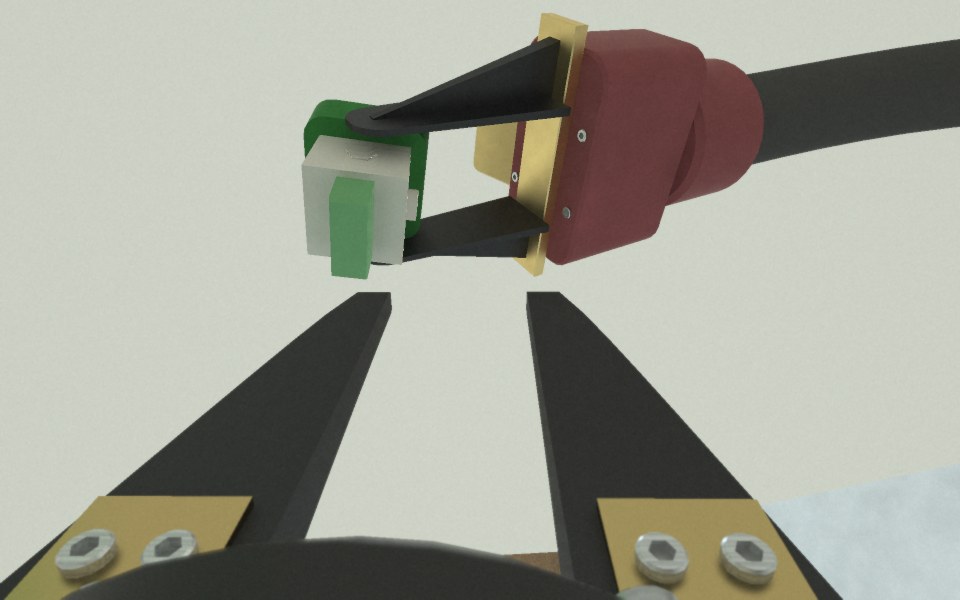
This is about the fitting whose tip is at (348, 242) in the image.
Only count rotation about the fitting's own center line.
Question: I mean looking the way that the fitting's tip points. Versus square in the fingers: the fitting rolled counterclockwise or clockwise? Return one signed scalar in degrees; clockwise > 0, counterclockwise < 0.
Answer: -4.1
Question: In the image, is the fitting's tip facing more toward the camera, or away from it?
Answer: toward
